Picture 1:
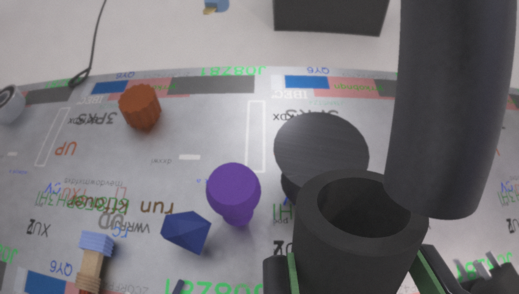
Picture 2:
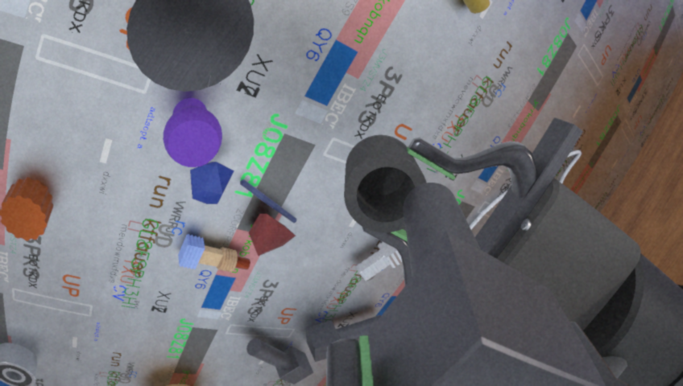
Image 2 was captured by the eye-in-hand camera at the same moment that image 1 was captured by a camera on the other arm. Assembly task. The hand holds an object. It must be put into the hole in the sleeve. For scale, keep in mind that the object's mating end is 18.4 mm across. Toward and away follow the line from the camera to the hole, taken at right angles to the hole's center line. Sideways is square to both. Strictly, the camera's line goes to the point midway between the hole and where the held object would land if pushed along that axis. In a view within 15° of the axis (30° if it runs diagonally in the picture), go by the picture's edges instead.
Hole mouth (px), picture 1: (364, 203)
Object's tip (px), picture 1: (431, 188)
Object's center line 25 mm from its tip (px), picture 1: (457, 41)
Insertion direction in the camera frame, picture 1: [0.00, 0.89, 0.45]
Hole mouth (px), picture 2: (386, 195)
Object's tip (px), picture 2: (430, 208)
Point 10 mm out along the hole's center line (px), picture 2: (388, 206)
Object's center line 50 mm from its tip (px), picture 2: (456, 296)
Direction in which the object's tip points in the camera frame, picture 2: [0.09, -0.35, 0.93]
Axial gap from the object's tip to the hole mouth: 12.0 mm
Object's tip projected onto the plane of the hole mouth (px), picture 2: (423, 195)
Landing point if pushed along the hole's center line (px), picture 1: (412, 238)
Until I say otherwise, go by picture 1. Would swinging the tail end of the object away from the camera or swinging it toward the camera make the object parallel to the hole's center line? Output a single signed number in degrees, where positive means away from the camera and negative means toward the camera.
-2
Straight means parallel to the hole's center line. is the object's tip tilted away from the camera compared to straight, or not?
no
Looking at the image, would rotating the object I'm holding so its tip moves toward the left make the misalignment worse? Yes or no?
No
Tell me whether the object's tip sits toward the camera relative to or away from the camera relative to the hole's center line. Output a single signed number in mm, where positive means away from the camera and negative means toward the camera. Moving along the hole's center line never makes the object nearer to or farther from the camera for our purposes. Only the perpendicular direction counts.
-6.5
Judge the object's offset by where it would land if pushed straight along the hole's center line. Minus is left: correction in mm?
-12.2 mm
